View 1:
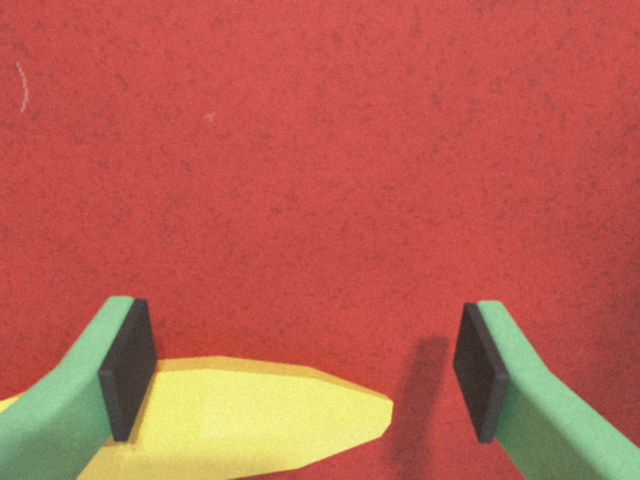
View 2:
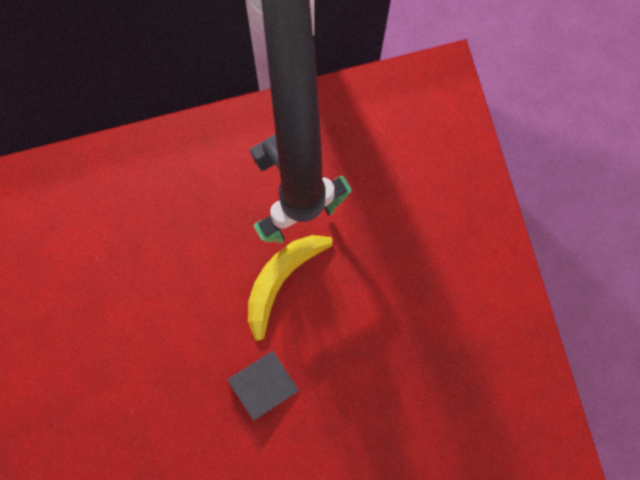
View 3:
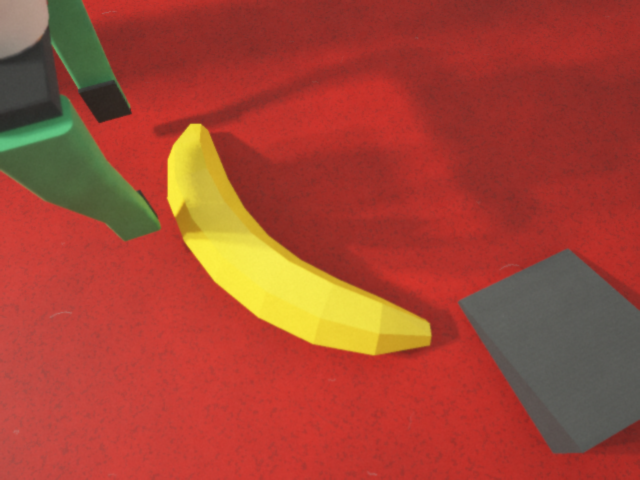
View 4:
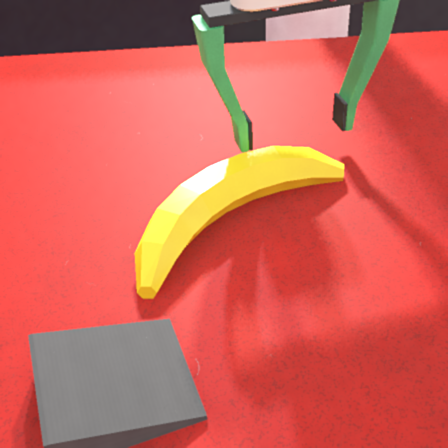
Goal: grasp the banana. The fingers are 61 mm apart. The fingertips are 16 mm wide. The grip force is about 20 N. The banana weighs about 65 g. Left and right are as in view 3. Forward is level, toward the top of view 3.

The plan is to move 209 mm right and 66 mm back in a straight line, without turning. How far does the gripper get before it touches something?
About 12 mm
